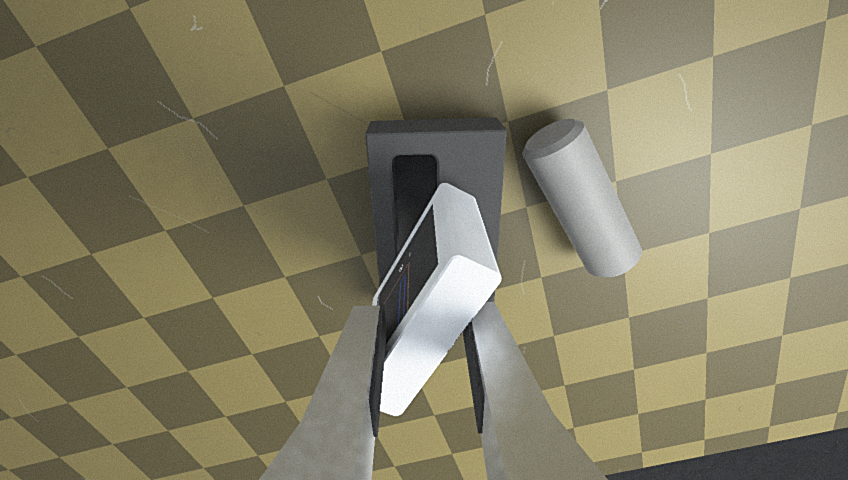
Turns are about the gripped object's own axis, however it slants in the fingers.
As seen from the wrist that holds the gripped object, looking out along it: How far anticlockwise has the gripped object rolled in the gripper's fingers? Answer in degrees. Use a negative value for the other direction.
-30

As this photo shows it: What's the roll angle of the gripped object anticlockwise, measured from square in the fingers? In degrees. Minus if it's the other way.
-30

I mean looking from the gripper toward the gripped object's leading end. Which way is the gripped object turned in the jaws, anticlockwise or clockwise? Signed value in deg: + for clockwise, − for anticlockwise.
30

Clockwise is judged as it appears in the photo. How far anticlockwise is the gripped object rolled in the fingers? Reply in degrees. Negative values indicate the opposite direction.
-30
